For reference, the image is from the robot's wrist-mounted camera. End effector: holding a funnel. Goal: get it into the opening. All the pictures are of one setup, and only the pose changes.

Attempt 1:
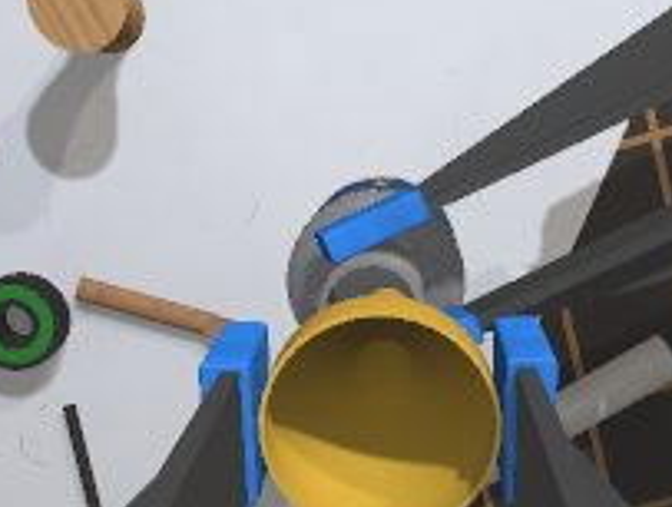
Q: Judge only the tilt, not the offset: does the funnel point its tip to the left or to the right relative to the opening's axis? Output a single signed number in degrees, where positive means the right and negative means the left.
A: 0
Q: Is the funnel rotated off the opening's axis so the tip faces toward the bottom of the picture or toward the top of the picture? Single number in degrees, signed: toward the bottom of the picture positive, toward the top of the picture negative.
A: -3
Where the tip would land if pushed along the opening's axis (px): (386, 309)

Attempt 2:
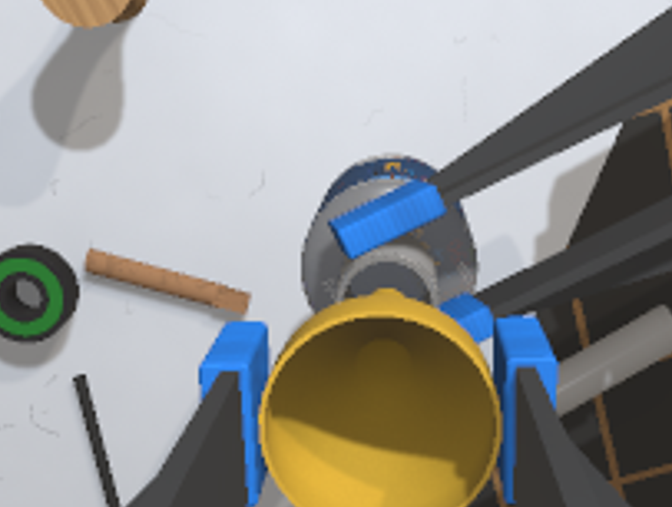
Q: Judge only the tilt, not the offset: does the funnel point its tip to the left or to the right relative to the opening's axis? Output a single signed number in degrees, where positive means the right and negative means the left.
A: 0
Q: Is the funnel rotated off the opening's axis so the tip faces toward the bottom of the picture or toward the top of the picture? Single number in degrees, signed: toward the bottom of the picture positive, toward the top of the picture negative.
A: 0
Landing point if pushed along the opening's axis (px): (387, 305)

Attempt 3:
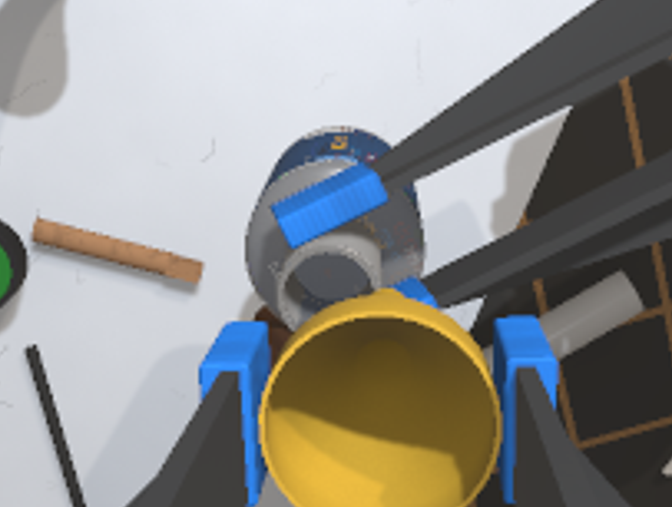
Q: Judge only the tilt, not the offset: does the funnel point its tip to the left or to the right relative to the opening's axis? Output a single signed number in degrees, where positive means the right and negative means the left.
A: 1
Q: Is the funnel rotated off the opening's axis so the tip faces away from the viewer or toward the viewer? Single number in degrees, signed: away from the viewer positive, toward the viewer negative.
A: 3
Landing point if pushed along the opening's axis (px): (386, 309)

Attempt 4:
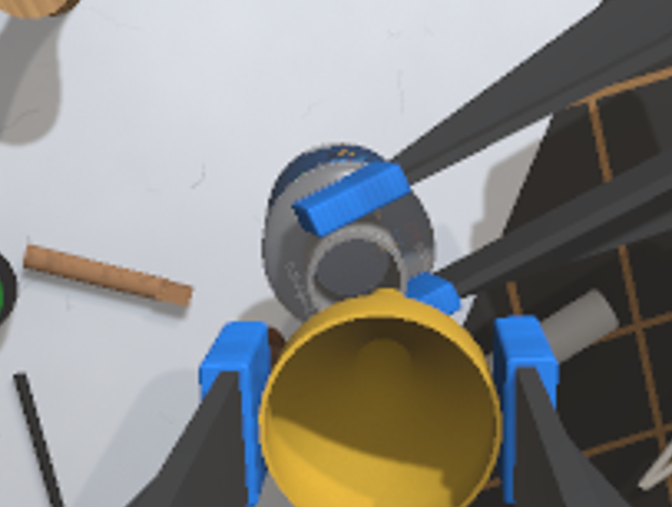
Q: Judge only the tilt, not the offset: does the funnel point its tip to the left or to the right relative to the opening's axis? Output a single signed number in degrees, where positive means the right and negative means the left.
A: 5
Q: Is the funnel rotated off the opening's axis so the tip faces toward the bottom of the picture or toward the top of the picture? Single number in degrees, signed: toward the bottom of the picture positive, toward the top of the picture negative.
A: -1
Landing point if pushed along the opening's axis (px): (382, 297)

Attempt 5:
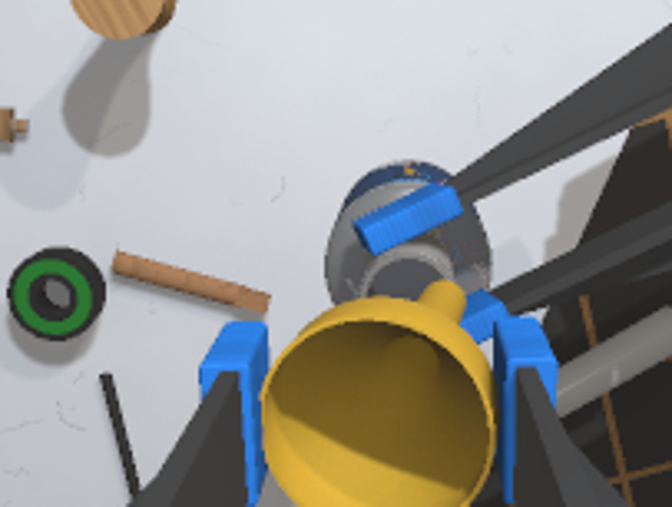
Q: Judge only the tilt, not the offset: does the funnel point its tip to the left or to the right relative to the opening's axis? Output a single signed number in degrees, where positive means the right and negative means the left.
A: 10
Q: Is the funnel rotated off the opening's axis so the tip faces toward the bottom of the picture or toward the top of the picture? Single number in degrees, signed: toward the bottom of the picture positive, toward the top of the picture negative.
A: -2
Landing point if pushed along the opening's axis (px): (441, 282)

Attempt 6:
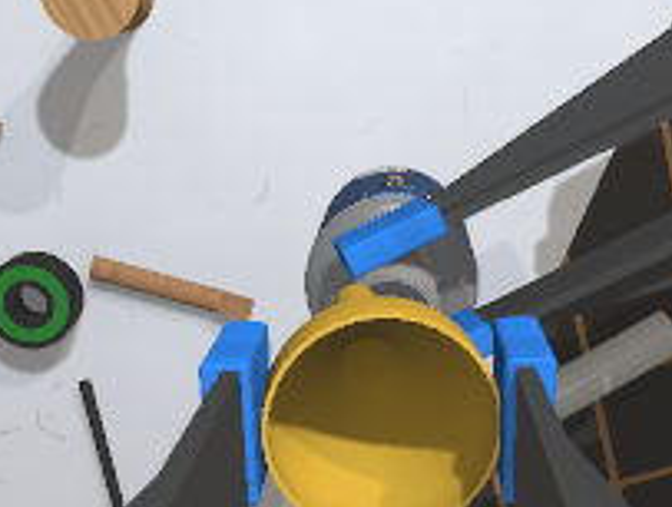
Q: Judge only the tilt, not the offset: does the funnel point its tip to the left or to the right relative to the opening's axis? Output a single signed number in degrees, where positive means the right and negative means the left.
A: -6
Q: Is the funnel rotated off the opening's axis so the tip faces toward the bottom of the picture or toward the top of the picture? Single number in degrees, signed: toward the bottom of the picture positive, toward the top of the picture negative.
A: 0
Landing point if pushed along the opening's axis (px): (356, 299)
